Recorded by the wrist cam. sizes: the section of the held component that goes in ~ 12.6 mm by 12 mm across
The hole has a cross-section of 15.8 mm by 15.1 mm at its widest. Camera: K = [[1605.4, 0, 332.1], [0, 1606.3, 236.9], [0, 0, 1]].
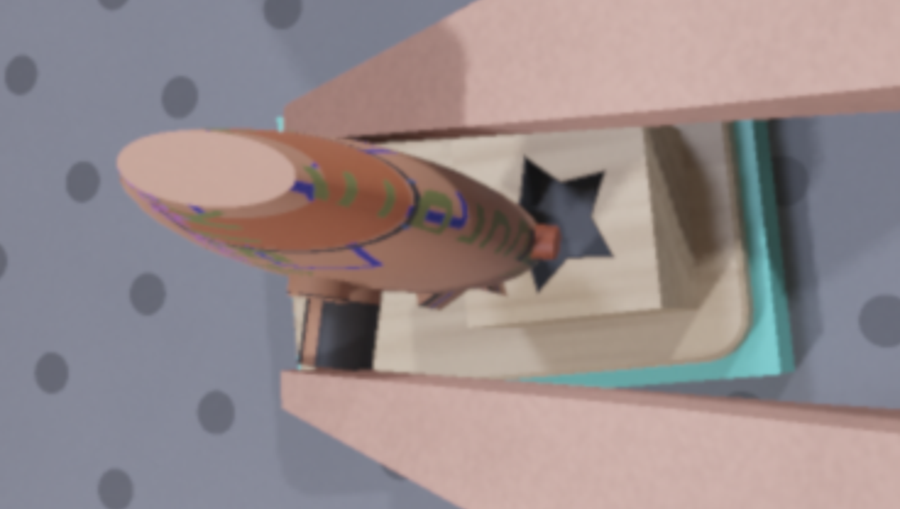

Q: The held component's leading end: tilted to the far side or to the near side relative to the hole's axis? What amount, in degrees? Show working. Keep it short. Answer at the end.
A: Leading end at (466, 256)
50 mm back along its center line: (312, 205)
If it were straight, that would be at (246, 231)
The difference has a component of 59.1 px to the near side
At about 10.64 px/mm, that's 59.1 / 10.64 = 5.6 mm
Its back end leans asin(5.6 / 50) = 6° that way, so its leading end points to the far side
So: 6° to the far side
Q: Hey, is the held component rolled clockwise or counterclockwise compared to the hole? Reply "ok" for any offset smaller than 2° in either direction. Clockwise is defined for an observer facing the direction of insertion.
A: Clockwise
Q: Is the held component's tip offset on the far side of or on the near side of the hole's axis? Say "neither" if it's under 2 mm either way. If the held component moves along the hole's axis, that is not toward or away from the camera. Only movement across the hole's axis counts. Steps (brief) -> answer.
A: Leading end at (466, 256), hole at (552, 221)
Gap along the axis ≈ 13.9 mm
Pushed straight in, it lands at (509, 261)
Its miss has a component of 35.9 px to the far side
Scale that way ≈ 8.02 px/mm
Offset = 35.9 / 8.02 = 4.5 mm
So: Far side
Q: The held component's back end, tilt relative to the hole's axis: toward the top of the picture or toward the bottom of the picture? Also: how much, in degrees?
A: 3° up
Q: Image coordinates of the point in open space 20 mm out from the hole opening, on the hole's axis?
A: (492, 209)
